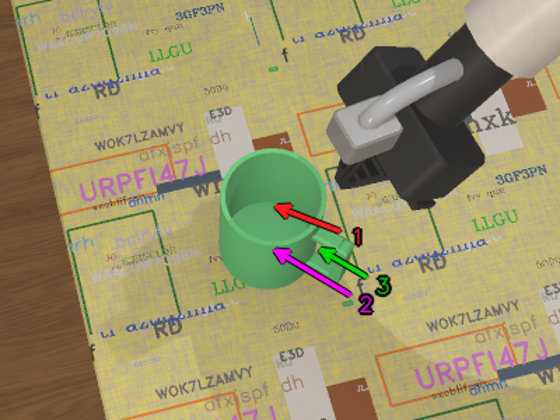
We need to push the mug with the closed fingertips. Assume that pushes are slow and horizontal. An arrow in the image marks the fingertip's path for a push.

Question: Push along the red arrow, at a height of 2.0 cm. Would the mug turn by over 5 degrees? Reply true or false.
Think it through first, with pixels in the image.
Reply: The push goes from [338, 230] to [277, 207].
In the image, it goes mostly left.
The center of mass is at [276, 228]. Projected to the push's height, it's at [275, 238].
The push's line passes above the center of mass.
Pushing left, above the center of mass, turns it counterclockwise.
Answer: true
